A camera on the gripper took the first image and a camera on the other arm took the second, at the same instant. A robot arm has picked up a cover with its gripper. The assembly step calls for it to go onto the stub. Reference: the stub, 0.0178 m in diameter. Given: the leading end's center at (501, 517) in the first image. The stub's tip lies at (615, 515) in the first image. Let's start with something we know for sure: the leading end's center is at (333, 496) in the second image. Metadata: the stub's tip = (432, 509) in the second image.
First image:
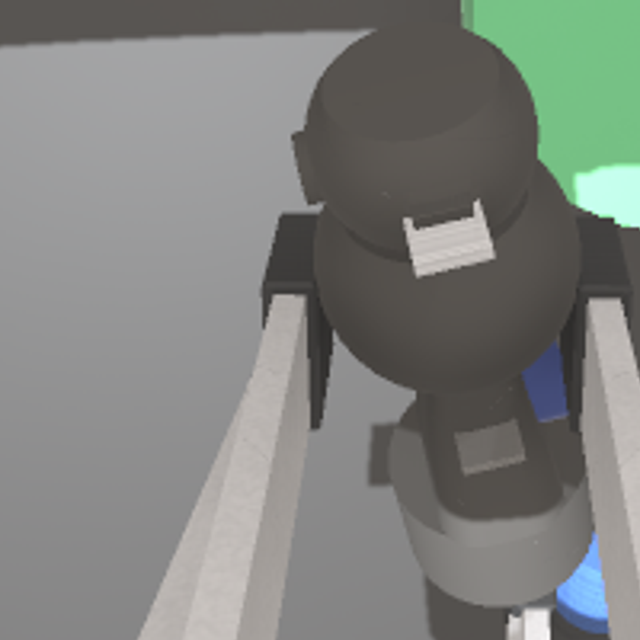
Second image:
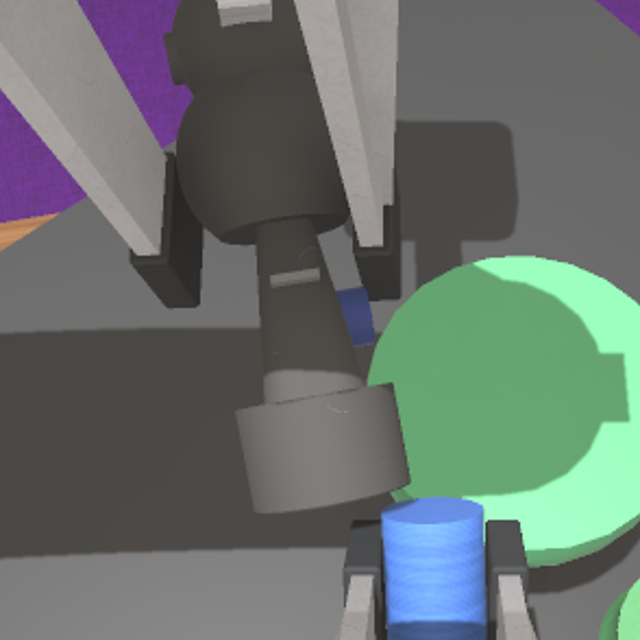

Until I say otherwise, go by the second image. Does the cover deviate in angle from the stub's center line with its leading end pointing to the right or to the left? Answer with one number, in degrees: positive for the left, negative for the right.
-8
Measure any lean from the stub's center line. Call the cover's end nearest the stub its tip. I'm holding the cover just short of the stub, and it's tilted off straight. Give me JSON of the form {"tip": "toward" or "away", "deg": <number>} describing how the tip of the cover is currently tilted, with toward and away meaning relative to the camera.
{"tip": "toward", "deg": 8}
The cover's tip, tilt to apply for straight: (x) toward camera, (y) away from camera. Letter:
y
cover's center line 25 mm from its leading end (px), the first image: (480, 417)
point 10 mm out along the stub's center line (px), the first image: (622, 485)
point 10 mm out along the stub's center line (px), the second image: (430, 453)
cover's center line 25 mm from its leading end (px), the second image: (306, 352)
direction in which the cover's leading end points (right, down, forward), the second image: [0.18, 0.98, 0.07]
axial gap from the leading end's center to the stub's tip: 3 mm
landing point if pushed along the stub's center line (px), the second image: (334, 515)
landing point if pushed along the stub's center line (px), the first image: (500, 527)
